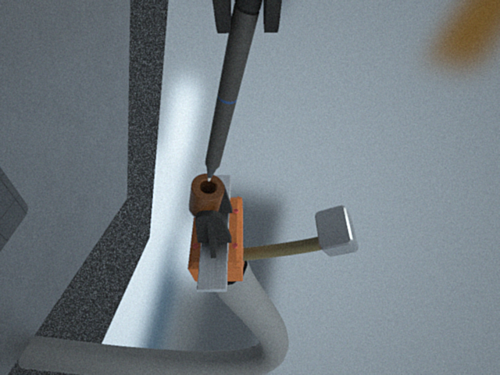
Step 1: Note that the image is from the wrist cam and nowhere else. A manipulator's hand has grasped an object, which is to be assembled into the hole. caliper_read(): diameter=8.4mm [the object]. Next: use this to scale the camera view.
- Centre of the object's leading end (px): [208, 180]
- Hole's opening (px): [208, 186]
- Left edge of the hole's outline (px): [200, 184]
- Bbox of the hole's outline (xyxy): [199, 179, 216, 193]
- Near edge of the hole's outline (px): [206, 193]
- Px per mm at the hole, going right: 1.5
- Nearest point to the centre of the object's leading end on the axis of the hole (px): [212, 165]
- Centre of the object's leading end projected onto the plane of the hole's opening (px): [204, 201]
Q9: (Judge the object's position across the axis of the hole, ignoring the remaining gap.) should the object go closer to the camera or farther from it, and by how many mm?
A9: farther from the camera, 12.5 mm
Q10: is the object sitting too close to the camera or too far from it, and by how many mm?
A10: too close to the camera, 12.5 mm
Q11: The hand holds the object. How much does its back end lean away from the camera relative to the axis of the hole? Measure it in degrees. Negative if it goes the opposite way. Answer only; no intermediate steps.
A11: 0
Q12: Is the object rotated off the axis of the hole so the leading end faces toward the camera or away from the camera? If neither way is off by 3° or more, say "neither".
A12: neither
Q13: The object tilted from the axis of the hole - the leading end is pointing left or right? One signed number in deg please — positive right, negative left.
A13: 0
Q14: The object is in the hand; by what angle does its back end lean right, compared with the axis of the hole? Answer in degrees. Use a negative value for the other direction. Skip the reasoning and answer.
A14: 0
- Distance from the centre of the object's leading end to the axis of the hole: 0.0125 m
